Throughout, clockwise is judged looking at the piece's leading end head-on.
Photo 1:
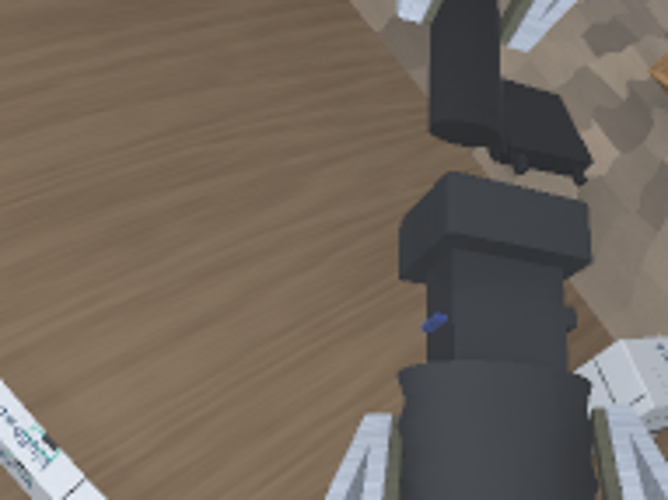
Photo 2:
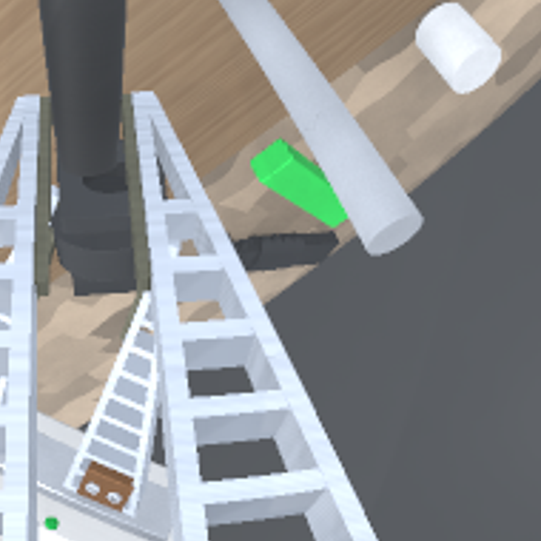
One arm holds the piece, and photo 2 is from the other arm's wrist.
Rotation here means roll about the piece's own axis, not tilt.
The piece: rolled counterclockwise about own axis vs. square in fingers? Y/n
yes
